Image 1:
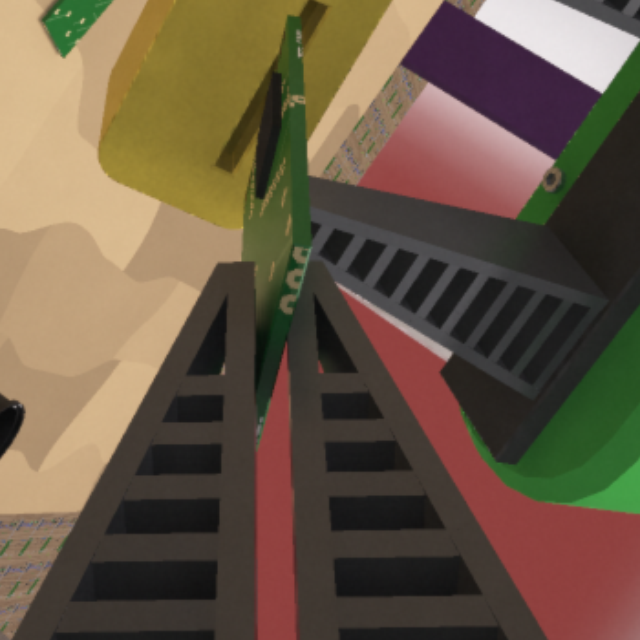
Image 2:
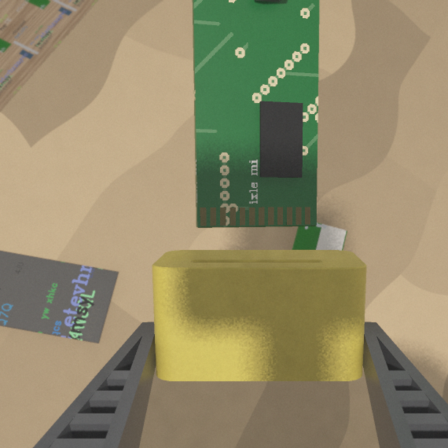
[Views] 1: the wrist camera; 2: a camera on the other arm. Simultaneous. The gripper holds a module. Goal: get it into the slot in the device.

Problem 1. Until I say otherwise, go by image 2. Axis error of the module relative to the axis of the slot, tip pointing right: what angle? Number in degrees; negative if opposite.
0.0

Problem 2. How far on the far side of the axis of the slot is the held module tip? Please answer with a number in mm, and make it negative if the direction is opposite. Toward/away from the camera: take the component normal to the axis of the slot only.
0.2

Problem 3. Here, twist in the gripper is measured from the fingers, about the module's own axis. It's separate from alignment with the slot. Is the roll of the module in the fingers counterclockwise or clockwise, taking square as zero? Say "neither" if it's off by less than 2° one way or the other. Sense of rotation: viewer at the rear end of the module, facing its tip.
Clockwise

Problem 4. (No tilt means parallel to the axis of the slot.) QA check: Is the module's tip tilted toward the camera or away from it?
The tip is tilted 3.2° toward the camera.

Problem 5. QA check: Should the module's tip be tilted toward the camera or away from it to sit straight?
The tip should be tilted 3.2° away from the camera.

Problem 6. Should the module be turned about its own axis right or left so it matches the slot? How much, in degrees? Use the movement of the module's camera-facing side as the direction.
Left, 15.7°
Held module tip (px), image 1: (271, 110)
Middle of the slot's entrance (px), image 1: (269, 89)
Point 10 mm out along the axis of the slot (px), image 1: (273, 123)
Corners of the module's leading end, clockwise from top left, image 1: (287, 14), (300, 16), (256, 200), (244, 198)
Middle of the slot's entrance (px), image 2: (256, 261)
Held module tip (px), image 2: (257, 226)
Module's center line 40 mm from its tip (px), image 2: (257, 20)
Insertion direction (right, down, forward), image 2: [0.00, 0.98, 0.20]
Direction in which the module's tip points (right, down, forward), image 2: [0.00, 0.99, 0.15]
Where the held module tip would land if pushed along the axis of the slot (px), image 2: (257, 260)
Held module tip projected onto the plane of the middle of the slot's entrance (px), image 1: (269, 87)

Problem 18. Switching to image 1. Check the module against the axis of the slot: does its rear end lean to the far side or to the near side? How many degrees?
Near side, 1.7°
